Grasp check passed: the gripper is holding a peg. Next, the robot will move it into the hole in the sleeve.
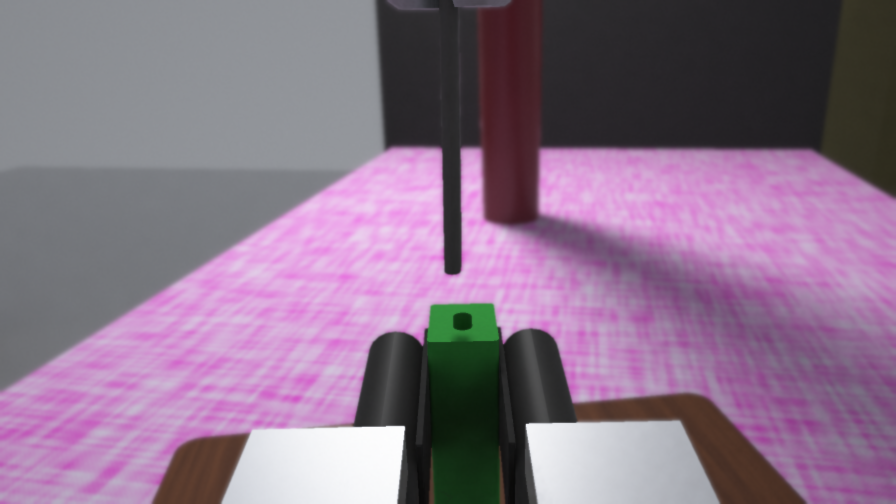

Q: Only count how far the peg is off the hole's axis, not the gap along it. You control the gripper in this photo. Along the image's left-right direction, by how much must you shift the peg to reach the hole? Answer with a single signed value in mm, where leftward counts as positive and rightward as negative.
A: -1.4 mm
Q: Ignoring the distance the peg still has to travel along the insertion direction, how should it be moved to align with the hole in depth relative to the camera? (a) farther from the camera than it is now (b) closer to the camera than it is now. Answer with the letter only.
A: b
